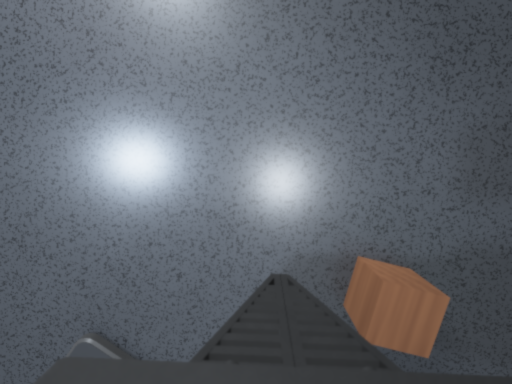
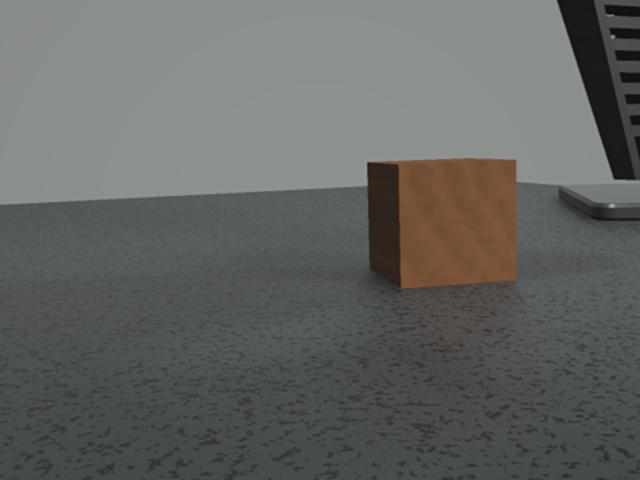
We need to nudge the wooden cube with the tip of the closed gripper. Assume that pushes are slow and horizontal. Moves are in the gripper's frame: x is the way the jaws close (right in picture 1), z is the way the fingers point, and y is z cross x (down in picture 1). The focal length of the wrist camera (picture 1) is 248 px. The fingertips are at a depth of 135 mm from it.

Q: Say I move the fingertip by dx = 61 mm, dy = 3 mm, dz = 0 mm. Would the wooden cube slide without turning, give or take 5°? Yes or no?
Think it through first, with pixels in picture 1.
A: The push goes from (279, 281) to (392, 290).
In picture 1, it goes mostly right.
The center of mass is at (389, 301). Projected to the push's height, it's at (397, 310).
The push's line passes above the center of mass.
Pushing right, above the center of mass, turns it clockwise.
Answer: No

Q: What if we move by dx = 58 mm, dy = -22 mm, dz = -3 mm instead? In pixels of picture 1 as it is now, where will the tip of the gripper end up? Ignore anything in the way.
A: (395, 247)

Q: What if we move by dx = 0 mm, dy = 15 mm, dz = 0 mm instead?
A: (278, 307)

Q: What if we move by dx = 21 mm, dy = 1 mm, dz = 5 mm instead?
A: (316, 280)
